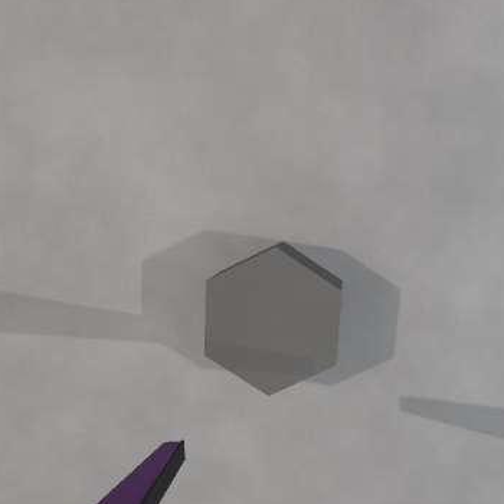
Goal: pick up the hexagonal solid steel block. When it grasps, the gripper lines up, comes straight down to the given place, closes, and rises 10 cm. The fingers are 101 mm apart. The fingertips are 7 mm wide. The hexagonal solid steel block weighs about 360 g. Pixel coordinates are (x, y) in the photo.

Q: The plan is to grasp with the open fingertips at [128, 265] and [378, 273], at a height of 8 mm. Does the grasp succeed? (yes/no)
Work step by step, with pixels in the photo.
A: Way in: clear.
The fingers overlap it by 11 mm from their tips.
They meet a corner or a slope.
That's too steep for friction to hold.
Answer: no
